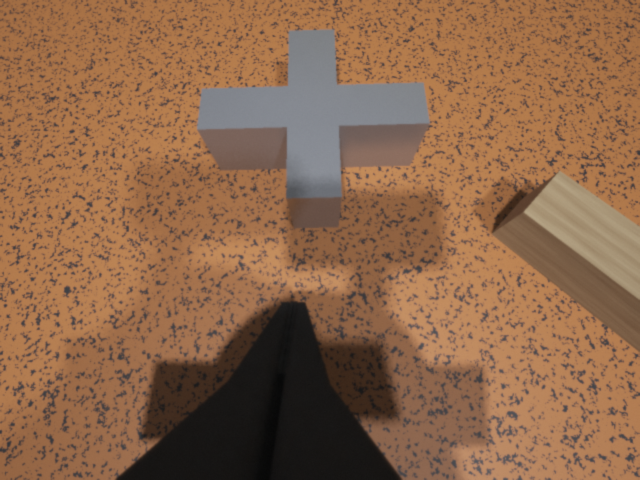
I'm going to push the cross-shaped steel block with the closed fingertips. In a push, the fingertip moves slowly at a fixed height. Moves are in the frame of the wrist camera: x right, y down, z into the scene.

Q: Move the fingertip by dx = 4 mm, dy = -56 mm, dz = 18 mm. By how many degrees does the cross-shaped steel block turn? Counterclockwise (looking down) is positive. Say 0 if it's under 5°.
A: 0

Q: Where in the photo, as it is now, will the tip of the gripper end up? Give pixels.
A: (309, 165)

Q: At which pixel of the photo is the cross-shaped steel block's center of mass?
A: (313, 130)

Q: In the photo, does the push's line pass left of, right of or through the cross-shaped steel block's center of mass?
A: Through it

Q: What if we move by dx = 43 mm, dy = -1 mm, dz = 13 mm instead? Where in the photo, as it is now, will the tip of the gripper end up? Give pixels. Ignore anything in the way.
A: (414, 311)
